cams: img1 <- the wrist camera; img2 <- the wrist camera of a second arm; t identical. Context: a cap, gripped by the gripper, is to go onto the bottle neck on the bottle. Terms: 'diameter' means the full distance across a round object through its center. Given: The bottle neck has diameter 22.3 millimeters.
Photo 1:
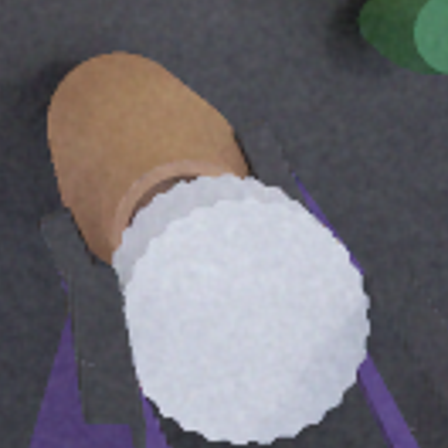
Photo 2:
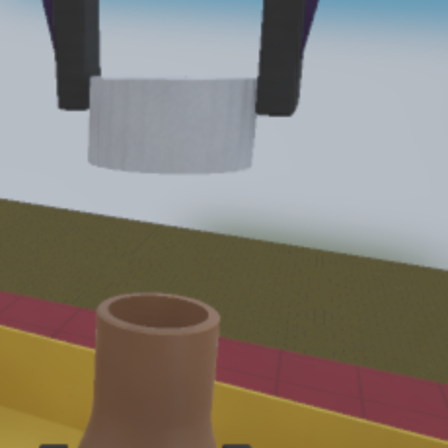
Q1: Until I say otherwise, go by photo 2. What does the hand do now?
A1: It's lined up and straight, so guide it straight on.
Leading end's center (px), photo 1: [222, 286]
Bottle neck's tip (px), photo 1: [189, 237]
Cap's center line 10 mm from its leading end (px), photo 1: [237, 310]
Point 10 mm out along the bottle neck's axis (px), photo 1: [200, 254]
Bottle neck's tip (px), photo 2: [157, 310]
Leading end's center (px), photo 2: [167, 162]
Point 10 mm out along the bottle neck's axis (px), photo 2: [161, 258]
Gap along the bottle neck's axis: 27.0 mm
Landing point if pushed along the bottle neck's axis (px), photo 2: [158, 309]
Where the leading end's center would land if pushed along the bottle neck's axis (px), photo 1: [189, 234]
